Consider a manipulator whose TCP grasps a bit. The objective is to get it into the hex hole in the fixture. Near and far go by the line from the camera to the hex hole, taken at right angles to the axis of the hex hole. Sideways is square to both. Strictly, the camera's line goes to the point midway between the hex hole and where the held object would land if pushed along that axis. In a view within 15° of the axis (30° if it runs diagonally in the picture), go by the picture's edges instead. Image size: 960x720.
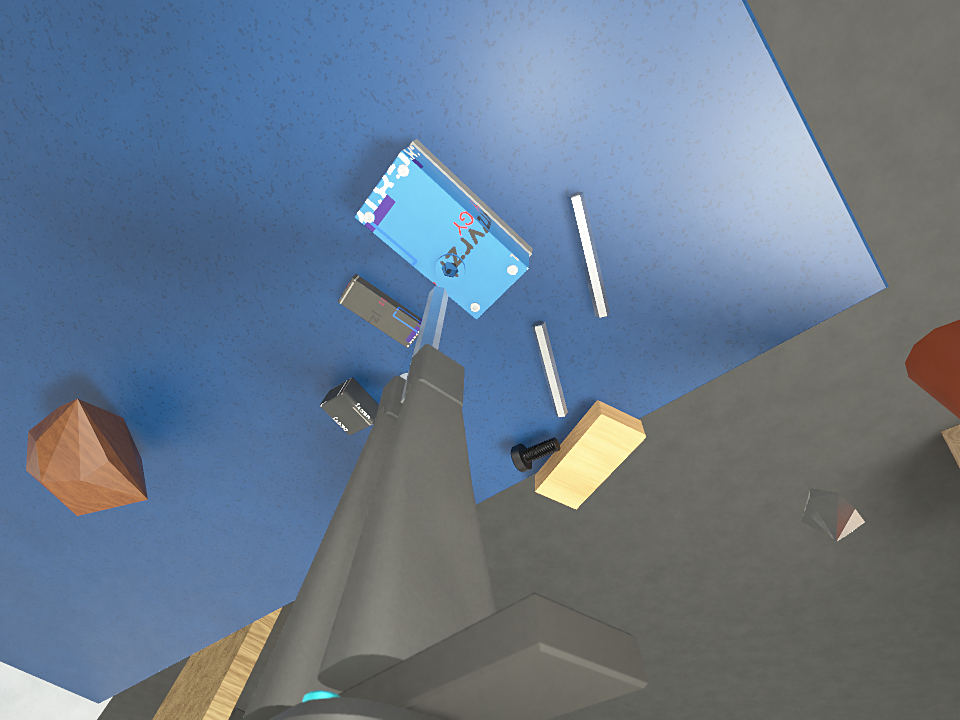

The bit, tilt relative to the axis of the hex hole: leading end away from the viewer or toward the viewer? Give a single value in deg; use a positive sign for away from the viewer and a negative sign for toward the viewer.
-4
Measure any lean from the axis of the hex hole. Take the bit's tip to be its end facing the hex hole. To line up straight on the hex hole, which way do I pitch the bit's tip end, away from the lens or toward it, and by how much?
Away from the lens, 4°
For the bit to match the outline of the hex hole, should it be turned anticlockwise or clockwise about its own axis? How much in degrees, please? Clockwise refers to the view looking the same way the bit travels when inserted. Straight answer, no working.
Clockwise, 1°
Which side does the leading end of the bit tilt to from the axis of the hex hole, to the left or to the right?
Left
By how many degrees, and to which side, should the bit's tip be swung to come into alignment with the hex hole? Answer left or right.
6 degrees, right
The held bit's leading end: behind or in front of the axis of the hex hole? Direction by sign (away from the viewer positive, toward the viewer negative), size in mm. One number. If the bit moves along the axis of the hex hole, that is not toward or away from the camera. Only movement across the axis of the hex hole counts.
0.0
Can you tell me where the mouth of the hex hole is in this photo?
(450, 269)
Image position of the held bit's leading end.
(439, 293)
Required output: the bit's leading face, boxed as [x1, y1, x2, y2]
[431, 286, 446, 300]
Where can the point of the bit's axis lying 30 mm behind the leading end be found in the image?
(429, 333)
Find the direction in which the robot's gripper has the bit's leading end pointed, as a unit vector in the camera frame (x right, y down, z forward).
[0.04, -0.62, 0.78]
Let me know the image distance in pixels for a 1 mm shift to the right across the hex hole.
2.1
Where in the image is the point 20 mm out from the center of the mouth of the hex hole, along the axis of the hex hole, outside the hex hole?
(442, 285)
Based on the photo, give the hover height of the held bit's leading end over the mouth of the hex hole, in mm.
29.1 mm
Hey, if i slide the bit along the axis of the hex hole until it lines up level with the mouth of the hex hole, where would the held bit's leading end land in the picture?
(450, 269)
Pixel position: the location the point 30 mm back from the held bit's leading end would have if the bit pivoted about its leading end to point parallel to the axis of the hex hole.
(424, 325)
